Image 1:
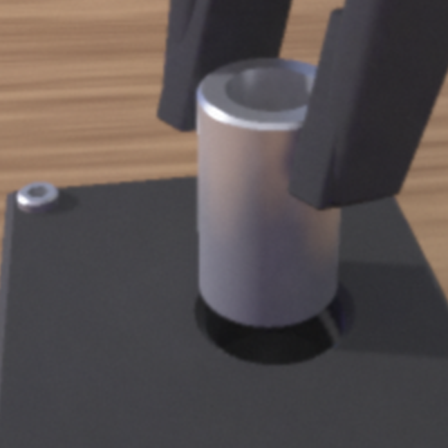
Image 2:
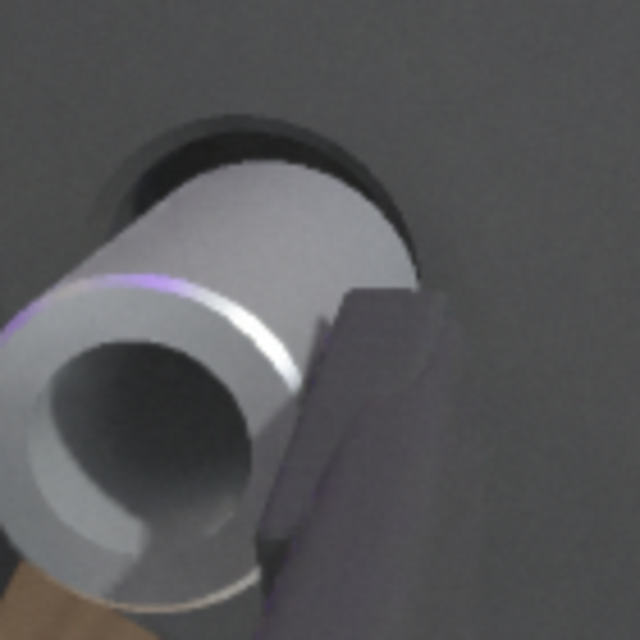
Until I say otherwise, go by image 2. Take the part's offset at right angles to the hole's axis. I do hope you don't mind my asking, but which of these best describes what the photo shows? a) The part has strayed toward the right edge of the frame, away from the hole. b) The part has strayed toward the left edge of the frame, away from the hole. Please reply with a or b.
a
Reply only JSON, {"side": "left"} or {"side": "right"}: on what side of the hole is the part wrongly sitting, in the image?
{"side": "right"}
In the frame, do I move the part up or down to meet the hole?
up
